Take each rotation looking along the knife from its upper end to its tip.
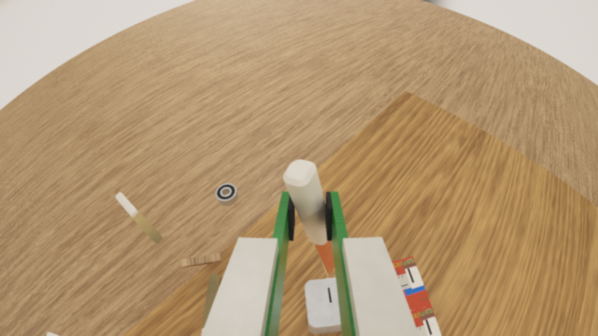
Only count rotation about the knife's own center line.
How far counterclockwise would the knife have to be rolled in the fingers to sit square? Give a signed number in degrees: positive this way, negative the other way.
+25.8
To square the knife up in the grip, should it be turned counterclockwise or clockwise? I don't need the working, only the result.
counterclockwise
